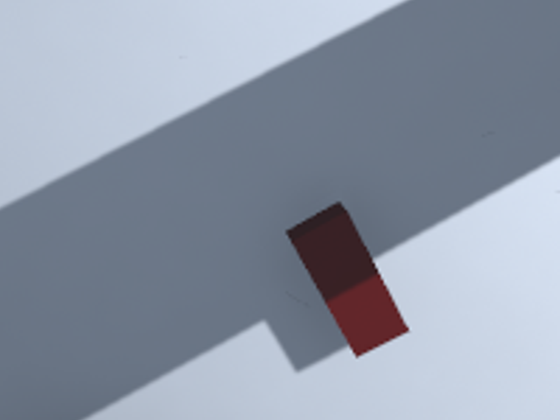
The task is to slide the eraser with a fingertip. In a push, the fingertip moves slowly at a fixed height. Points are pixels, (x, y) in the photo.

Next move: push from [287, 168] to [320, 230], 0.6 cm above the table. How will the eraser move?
It slides along with almost no turn.
